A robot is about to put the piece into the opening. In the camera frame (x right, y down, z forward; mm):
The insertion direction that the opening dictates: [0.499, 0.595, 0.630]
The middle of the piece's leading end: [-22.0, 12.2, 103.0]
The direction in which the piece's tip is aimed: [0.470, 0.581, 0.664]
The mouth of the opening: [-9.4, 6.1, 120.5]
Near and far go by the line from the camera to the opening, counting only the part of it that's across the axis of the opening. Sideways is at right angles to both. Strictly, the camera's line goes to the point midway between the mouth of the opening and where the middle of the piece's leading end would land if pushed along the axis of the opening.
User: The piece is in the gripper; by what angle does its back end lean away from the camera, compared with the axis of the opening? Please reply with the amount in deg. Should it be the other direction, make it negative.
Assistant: -3
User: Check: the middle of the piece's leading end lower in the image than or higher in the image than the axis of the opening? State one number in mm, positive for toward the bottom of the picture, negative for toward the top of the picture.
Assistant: 15.6
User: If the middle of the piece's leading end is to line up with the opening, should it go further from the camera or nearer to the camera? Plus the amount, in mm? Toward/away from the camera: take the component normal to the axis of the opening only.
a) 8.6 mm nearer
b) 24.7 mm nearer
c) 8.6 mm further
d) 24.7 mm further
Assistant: c
